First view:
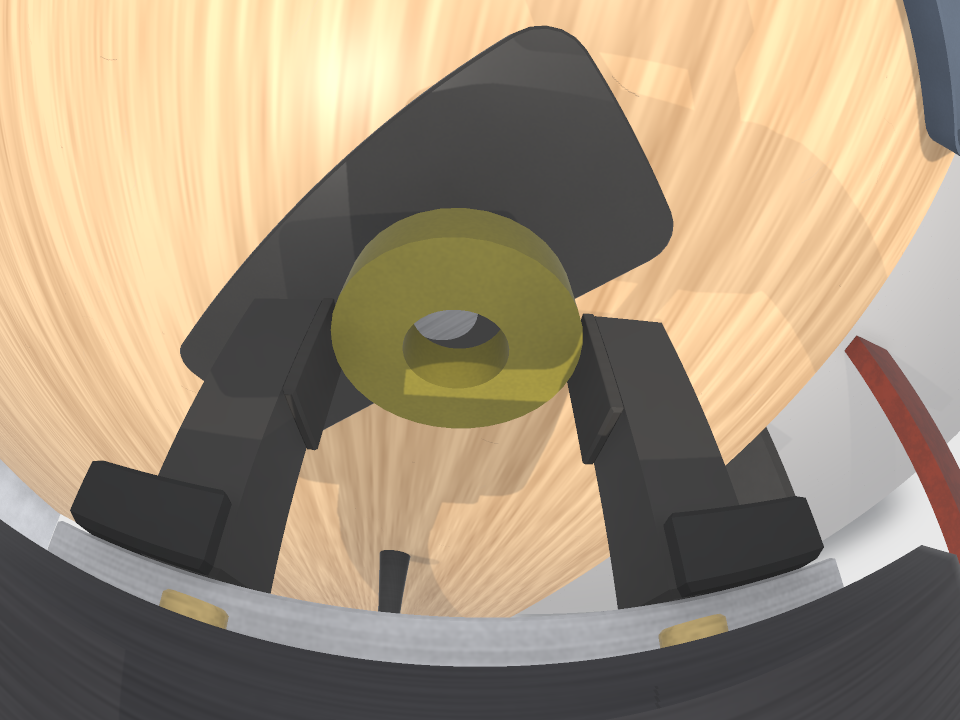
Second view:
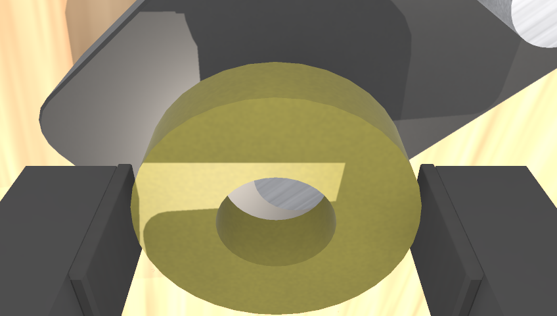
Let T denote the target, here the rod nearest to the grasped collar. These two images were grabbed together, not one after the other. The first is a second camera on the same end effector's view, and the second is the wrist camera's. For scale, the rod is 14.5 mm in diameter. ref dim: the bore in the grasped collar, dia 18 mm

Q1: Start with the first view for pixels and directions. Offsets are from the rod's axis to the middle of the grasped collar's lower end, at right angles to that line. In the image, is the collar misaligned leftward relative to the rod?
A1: No

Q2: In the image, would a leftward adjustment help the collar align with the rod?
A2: Yes

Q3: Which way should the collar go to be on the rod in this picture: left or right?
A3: left
